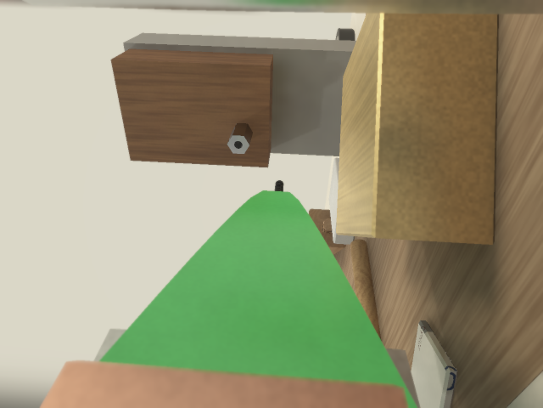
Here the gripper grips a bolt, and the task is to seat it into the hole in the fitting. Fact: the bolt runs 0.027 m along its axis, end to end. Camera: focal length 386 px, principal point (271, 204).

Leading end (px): (279, 183)
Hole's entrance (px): (238, 144)
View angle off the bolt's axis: 30°
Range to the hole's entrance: 15.7 cm
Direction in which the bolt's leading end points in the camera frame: [0.06, -0.55, 0.83]
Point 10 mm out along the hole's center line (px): (234, 155)
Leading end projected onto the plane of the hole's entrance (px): (282, 152)
